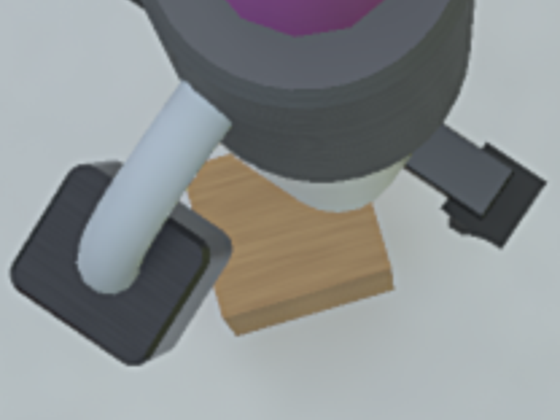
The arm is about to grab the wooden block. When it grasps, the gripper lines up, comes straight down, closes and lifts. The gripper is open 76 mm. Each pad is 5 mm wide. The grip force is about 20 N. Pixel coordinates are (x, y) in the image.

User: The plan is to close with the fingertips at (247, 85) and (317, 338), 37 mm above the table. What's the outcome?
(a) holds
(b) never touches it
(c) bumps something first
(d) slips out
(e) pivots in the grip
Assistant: a
